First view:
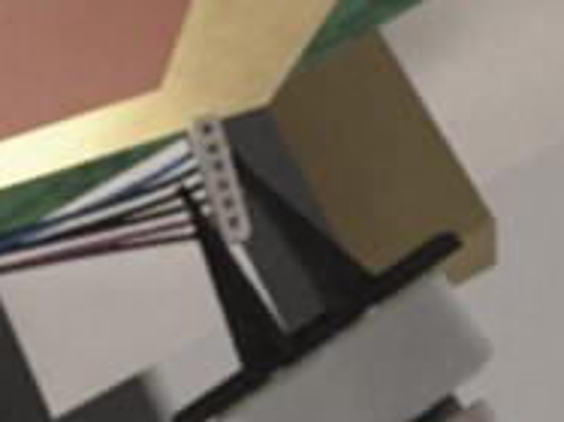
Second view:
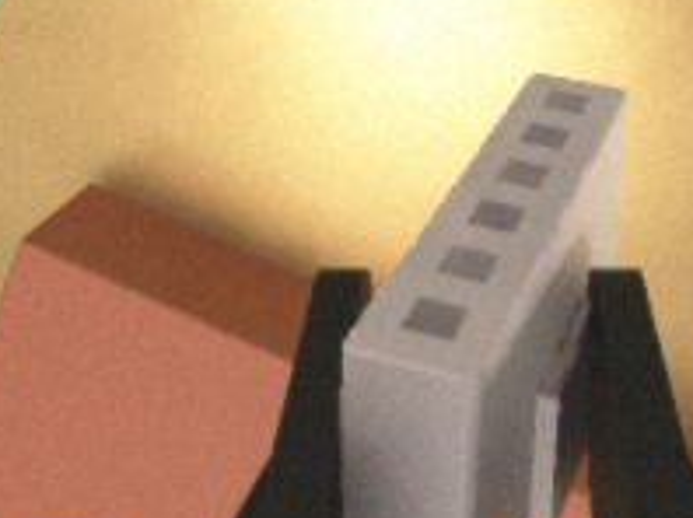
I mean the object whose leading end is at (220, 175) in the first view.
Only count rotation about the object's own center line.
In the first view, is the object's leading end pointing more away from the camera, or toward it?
toward
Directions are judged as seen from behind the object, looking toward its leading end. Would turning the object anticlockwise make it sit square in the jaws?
no
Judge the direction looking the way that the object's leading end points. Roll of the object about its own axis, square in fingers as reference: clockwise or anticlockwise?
anticlockwise
